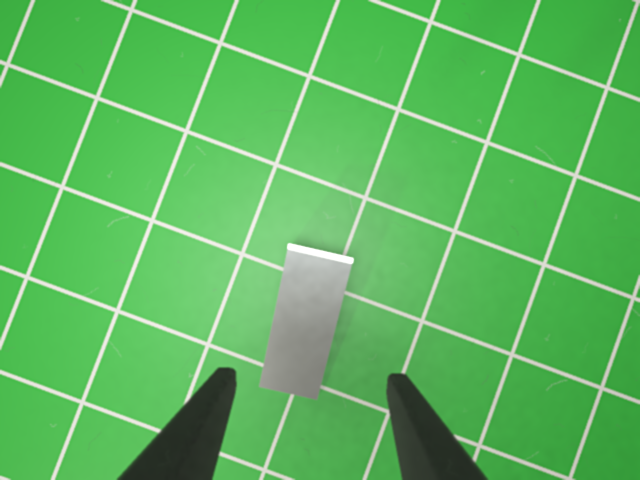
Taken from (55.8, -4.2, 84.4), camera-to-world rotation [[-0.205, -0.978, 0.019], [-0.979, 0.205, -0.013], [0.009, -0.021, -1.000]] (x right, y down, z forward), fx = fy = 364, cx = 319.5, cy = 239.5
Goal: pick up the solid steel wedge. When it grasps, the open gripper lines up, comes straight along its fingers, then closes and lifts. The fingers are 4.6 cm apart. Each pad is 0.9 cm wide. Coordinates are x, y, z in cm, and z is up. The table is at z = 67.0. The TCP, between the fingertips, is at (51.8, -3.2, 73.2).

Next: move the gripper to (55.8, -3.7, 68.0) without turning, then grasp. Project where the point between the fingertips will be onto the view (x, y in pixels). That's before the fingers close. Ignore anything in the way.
(308, 249)

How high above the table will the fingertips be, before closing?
1.0 cm

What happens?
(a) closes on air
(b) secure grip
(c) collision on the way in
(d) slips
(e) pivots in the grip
b
